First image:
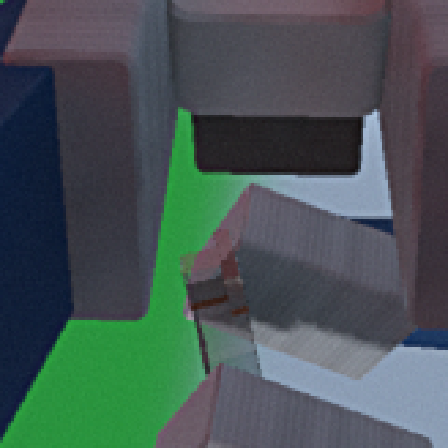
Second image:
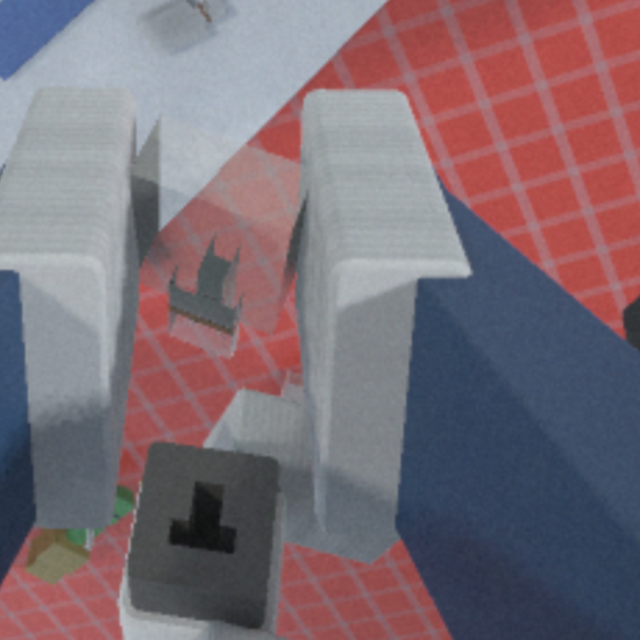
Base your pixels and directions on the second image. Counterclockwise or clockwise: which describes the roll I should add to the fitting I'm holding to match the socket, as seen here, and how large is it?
Counterclockwise, 14°.
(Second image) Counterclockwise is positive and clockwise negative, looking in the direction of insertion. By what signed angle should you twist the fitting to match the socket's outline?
+14°
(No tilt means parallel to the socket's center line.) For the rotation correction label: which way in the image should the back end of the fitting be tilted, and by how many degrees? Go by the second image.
Left, 2°
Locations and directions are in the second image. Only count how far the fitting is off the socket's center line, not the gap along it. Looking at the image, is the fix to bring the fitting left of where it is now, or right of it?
The fix is to bring it left.
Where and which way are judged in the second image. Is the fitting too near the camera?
No
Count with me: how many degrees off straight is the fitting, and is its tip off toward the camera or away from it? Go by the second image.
7 degrees, away from the camera.
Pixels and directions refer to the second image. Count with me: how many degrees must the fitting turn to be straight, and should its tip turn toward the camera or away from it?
7 degrees, toward the camera.
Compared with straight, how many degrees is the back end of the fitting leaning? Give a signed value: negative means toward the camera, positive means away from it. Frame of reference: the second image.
-7°
